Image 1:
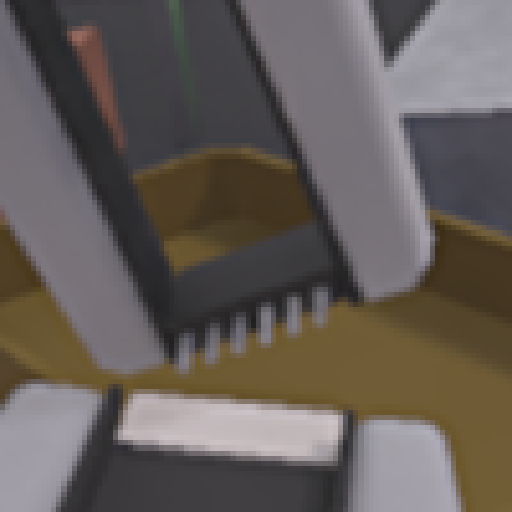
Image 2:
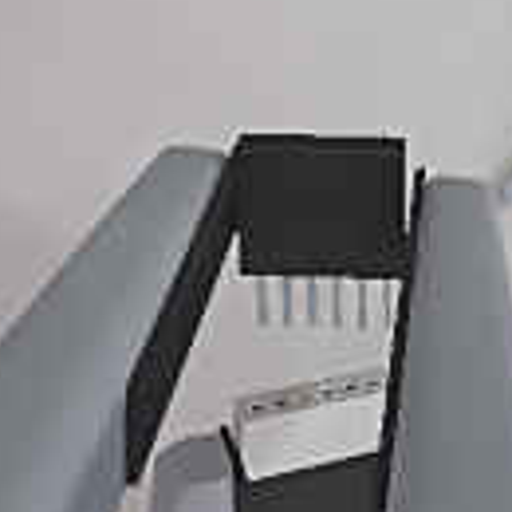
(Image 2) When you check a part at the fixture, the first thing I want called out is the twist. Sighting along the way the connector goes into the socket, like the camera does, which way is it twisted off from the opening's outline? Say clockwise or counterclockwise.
clockwise
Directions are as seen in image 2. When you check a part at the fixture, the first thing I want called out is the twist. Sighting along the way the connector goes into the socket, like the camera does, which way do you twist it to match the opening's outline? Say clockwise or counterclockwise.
counterclockwise
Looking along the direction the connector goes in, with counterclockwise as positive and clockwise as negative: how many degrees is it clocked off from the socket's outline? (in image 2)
-26°
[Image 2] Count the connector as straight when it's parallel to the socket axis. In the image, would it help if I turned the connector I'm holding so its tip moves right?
No
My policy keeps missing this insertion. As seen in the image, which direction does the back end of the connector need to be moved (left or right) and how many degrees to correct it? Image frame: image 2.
Right, 4 degrees
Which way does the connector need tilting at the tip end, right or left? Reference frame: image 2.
Left
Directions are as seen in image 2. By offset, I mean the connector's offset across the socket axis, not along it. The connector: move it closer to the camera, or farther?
Farther
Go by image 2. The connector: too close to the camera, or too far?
Too close
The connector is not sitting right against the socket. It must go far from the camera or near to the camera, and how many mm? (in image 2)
Far from the camera, by 2.3 mm.
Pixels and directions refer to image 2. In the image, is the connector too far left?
No
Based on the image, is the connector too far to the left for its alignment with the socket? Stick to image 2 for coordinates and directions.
No
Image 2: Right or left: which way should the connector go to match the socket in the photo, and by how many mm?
Left, 0.7 mm
